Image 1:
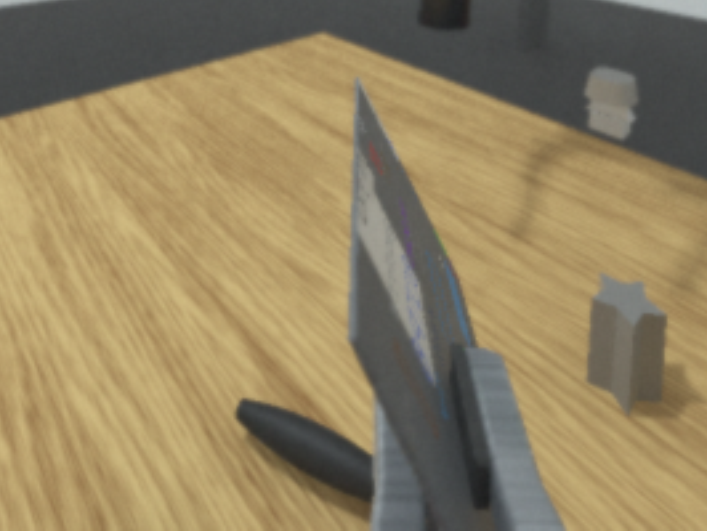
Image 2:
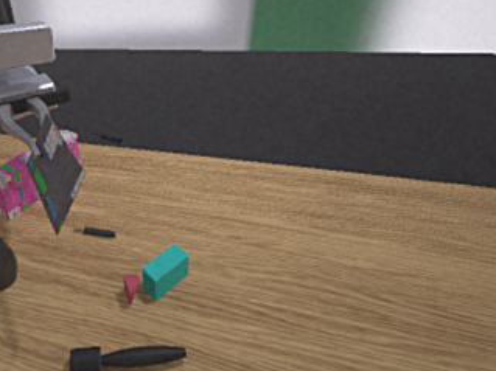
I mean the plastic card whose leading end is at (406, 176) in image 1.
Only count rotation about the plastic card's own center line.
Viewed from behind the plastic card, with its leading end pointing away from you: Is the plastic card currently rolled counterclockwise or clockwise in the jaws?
Counterclockwise

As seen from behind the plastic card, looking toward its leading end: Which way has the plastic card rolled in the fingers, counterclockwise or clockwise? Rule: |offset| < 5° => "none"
Counterclockwise

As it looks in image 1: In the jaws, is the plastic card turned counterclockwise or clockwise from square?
Counterclockwise

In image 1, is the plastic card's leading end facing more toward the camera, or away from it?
Away
